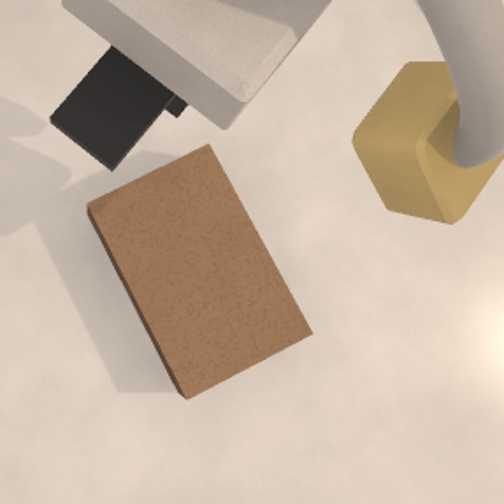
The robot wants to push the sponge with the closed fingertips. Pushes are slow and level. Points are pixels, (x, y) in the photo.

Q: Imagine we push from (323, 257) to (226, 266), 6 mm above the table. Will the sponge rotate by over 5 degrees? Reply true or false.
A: false
